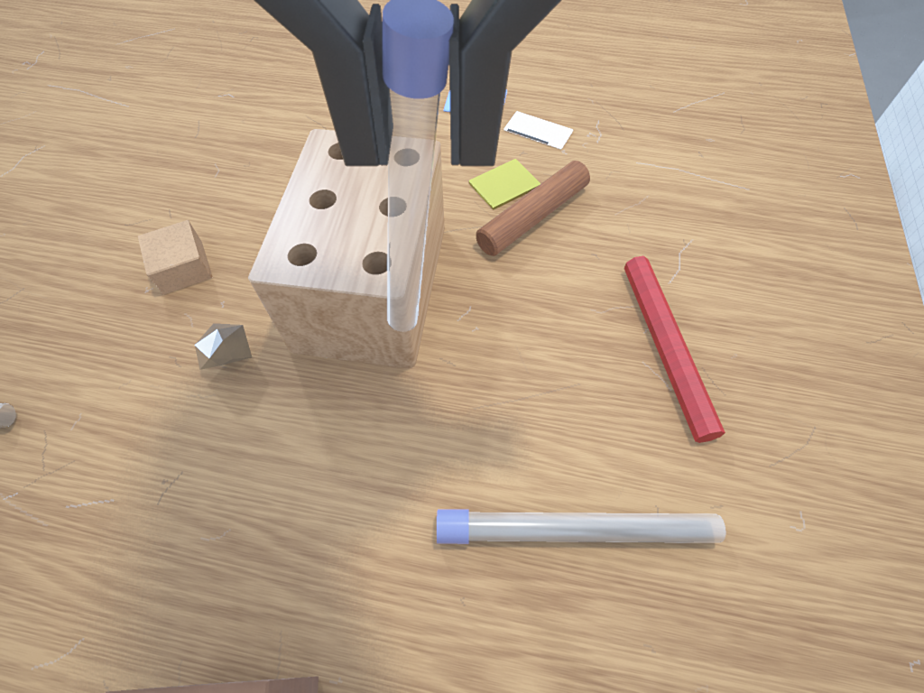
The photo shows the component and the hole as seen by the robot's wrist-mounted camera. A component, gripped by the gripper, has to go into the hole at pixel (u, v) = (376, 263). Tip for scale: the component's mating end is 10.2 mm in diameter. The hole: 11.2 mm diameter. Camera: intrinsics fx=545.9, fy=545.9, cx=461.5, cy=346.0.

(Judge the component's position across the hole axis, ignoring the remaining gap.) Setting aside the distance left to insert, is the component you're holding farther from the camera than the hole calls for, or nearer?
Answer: Nearer

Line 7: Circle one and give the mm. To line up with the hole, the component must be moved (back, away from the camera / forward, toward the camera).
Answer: Back, away from the camera, 31 mm

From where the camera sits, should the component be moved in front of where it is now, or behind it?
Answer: behind

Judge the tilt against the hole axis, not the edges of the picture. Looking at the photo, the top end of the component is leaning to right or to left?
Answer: right

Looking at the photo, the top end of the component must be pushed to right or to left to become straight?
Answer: left

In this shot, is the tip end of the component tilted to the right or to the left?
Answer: It's tilted to the left.

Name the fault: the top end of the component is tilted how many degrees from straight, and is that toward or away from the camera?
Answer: 4 degrees toward the camera

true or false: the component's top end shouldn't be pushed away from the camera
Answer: false

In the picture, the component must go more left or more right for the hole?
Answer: More left

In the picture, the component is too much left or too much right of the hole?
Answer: Too much right

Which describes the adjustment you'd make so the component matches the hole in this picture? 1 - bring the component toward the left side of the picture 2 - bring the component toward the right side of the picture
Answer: 1
